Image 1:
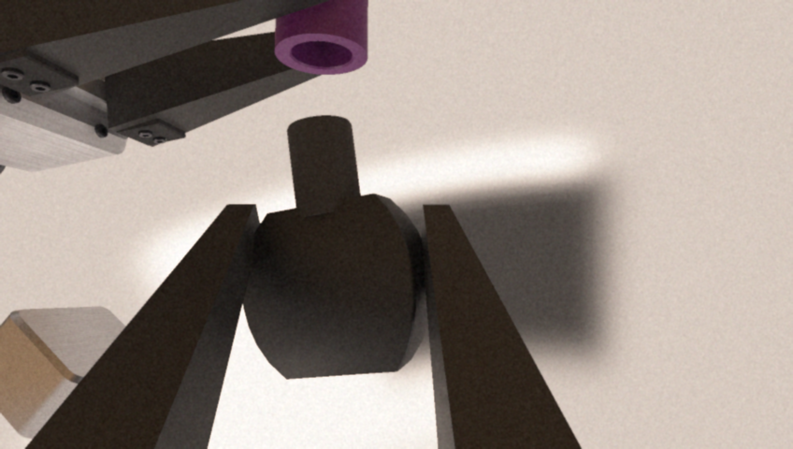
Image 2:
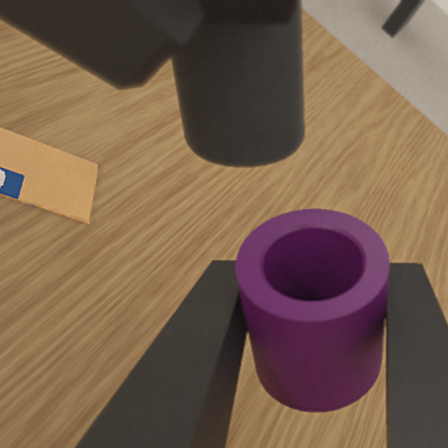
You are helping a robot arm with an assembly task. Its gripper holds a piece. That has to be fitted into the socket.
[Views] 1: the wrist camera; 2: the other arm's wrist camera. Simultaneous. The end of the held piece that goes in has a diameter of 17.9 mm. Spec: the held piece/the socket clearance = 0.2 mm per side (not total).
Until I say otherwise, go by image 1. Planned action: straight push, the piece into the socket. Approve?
No. Swing the piece's back end 8 deg left, pivoting on its leading end. Shift the piece 0.5 mm right and 9.7 mm away from the camera. Then slide it straight in.
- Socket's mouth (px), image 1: (322, 56)
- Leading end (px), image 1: (319, 125)
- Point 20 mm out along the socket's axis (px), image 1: (321, 120)
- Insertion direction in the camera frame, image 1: [0.00, -1.00, 0.09]
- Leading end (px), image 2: (246, 138)
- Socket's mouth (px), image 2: (313, 260)
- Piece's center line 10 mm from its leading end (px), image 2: (240, 74)
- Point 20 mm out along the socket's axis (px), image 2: (308, 173)
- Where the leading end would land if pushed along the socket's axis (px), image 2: (262, 249)
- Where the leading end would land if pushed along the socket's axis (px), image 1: (320, 40)

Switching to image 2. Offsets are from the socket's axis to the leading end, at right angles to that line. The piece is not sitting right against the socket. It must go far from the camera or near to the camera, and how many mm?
Near to the camera, by 4.0 mm.

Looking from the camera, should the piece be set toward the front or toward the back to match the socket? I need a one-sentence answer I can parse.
It should be set toward the front.

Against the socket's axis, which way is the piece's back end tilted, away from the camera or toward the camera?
Away

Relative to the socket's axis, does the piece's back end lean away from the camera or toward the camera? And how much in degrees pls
7 deg away

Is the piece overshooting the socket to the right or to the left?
left

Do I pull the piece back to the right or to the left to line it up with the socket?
right
